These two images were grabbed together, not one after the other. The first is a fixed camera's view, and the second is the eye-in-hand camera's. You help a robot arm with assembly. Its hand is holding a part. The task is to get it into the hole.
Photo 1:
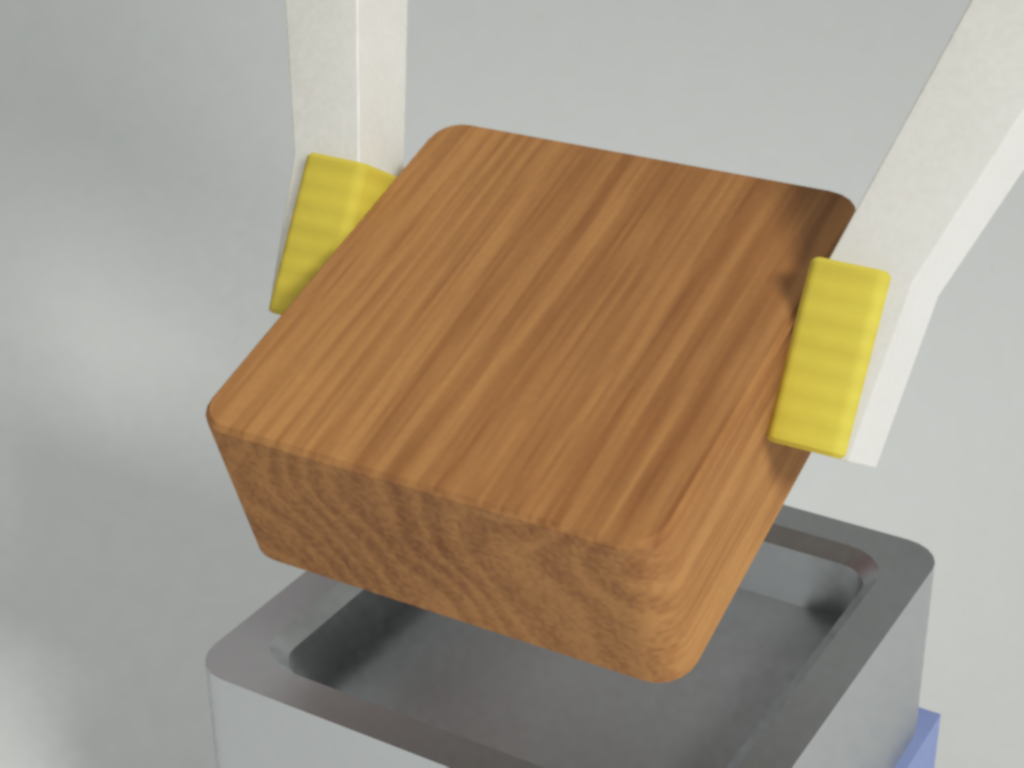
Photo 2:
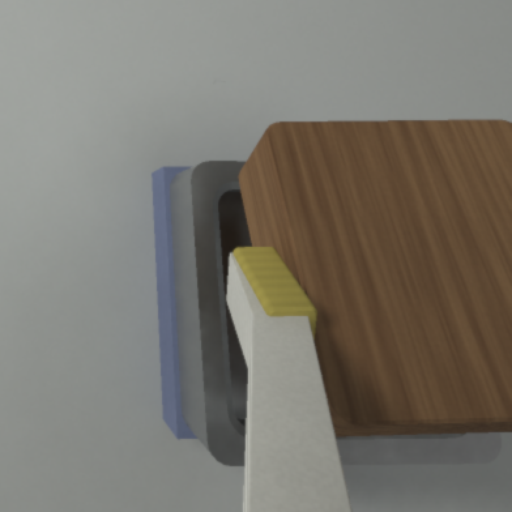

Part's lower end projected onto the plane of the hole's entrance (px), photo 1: (564,632)
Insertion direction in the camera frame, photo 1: [0.01, 0.89, 0.46]
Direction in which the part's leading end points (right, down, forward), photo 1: [0.17, 0.71, 0.68]
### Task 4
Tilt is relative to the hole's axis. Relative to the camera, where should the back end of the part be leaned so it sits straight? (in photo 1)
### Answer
Away from the camera
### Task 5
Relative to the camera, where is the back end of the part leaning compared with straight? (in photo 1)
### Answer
Toward the camera
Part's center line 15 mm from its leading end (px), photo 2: (420,262)
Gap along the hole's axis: 27.5 mm
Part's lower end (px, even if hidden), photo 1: (565,444)
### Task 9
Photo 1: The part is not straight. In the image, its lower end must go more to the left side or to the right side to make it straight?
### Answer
left
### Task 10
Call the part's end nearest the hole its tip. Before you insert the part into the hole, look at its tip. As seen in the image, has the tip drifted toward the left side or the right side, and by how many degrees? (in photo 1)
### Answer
The right side, 9 degrees
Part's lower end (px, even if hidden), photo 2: (387,283)
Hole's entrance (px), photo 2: (338,303)
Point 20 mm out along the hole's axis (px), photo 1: (585,473)
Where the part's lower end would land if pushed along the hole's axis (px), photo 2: (332,276)
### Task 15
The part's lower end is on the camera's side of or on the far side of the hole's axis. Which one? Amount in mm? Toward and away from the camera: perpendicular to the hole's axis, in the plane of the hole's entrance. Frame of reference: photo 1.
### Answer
6.1 mm to the camera's side
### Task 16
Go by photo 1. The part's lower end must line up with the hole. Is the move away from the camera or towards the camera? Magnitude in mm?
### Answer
6.1 mm away
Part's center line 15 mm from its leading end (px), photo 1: (545,355)
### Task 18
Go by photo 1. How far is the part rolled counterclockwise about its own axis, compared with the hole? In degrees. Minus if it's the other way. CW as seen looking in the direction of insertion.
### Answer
1
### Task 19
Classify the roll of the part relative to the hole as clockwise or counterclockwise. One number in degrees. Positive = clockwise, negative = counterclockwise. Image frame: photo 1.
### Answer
-1
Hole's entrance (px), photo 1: (583,605)
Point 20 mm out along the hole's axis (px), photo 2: (378,311)
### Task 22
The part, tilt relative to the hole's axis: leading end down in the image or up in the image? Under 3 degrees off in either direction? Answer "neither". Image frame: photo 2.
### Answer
Down
